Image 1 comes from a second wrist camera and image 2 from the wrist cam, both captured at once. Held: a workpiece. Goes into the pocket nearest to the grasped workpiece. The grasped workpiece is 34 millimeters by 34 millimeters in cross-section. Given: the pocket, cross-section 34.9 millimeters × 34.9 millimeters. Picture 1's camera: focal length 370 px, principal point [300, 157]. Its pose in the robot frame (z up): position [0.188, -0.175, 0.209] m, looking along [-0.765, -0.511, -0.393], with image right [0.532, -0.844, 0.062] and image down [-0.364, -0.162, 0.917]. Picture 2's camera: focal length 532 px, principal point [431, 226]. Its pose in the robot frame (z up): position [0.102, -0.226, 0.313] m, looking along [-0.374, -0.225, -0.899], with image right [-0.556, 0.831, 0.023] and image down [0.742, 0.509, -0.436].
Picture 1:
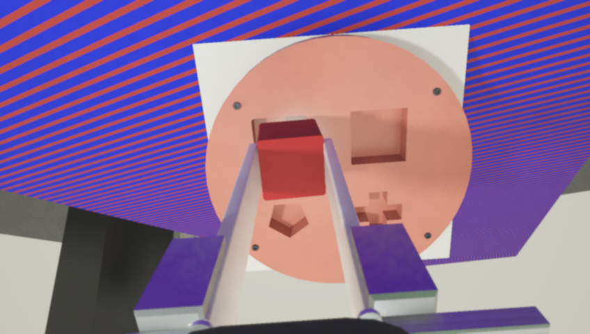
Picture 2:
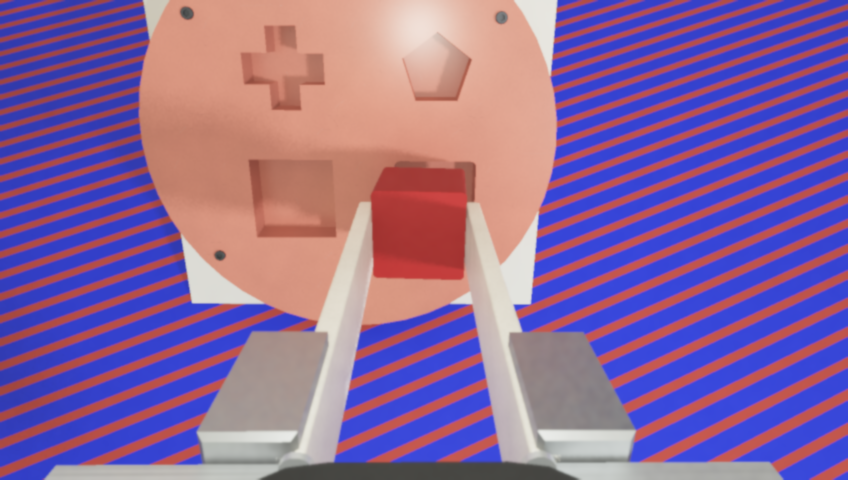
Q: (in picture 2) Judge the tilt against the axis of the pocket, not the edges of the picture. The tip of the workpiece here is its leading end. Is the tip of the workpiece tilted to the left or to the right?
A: The tip is tilted to the right.
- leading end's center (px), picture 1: [289, 147]
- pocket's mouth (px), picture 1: [281, 143]
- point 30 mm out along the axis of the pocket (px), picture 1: [280, 161]
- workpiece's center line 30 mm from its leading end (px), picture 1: [292, 165]
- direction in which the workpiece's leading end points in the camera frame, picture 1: [-0.07, -0.35, 0.94]
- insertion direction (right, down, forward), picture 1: [-0.02, -0.35, 0.94]
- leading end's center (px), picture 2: [423, 206]
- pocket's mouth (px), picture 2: [434, 200]
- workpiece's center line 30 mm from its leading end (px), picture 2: [419, 232]
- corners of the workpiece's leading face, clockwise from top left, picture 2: [382, 166], [464, 168], [462, 245], [383, 243]
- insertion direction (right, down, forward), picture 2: [-0.02, -0.35, 0.94]
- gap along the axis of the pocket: 8.7 mm
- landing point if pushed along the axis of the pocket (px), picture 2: [423, 200]
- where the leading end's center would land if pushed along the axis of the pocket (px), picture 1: [289, 143]
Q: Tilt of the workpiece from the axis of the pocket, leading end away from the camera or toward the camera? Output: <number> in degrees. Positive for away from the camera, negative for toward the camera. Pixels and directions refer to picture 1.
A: 1
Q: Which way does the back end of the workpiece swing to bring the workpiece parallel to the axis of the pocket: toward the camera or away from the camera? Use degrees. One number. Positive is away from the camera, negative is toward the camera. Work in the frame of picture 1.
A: 1
